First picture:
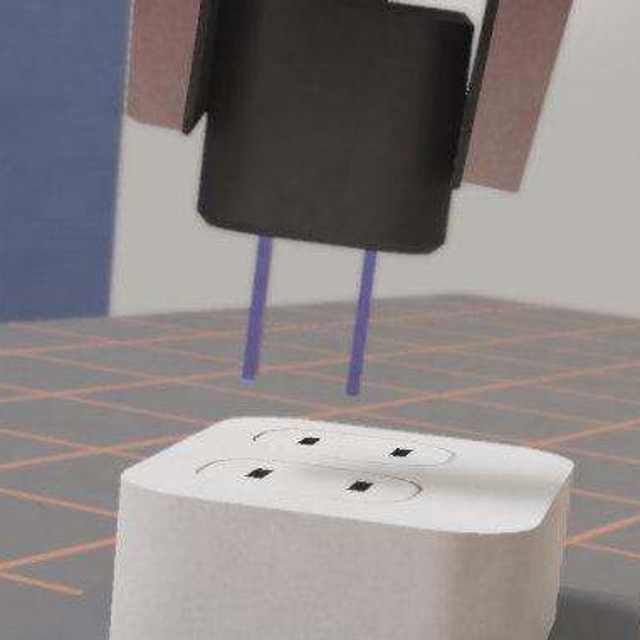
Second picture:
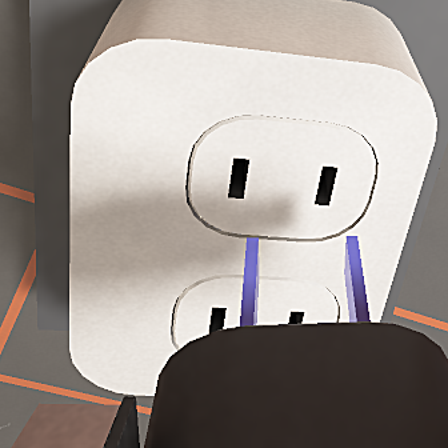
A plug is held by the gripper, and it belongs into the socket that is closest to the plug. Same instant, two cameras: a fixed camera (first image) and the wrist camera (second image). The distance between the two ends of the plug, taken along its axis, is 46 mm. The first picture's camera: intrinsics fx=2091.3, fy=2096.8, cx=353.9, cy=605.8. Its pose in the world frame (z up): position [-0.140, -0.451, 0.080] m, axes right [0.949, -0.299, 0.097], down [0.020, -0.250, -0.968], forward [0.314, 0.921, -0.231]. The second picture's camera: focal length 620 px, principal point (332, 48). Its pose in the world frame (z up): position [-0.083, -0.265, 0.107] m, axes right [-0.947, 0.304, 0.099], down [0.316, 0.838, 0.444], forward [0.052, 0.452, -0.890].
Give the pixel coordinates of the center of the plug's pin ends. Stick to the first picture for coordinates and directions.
(301, 385)

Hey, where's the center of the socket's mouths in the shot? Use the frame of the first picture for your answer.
(309, 479)

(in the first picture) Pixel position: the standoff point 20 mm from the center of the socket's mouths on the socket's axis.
(324, 315)

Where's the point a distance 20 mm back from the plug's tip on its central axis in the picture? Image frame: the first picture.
(321, 220)

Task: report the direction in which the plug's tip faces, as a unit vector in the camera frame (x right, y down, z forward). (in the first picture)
[-0.13, 0.96, 0.26]

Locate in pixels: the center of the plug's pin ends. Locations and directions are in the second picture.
(302, 253)

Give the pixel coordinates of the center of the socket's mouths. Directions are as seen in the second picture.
(282, 182)

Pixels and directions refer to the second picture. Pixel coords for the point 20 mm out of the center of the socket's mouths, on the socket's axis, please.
(287, 293)

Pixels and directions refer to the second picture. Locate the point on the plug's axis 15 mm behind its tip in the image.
(305, 353)

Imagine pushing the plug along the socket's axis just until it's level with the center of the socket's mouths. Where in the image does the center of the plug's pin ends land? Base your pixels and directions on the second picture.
(297, 198)

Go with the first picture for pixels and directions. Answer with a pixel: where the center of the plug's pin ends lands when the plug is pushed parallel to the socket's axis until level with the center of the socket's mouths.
(293, 474)

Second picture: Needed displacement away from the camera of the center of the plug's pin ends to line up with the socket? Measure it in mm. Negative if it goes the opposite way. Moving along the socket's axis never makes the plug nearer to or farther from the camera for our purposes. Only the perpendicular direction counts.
-3.1

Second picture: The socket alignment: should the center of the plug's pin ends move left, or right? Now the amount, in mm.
2.1 mm left

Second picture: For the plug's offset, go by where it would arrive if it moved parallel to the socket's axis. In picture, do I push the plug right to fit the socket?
No

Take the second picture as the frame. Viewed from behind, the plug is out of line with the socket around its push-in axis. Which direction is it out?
Counterclockwise

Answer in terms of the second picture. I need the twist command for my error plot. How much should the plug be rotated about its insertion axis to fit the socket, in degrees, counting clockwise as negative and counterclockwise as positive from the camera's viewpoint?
-9°

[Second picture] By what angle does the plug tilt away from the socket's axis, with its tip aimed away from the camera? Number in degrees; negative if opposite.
2

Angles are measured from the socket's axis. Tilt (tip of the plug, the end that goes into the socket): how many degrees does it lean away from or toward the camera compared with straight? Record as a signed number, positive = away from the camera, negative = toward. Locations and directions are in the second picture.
2°
